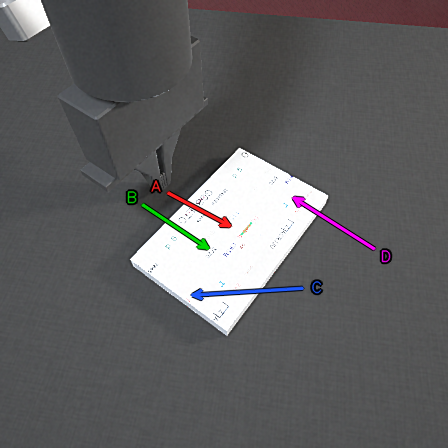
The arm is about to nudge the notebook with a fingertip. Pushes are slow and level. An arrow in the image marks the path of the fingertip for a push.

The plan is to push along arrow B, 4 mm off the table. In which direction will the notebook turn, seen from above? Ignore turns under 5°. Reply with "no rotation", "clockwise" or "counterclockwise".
counterclockwise
